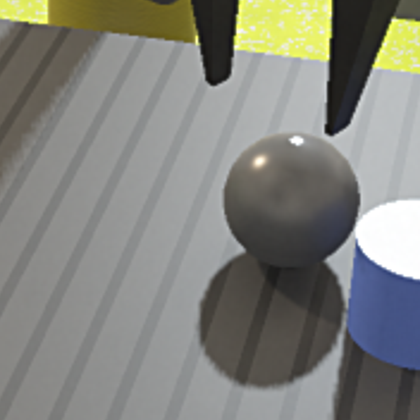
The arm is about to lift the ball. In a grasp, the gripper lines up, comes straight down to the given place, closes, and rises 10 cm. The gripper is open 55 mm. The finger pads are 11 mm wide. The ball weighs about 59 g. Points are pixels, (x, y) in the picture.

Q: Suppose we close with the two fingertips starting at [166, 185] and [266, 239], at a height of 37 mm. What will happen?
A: The fingers miss it, and close on air.
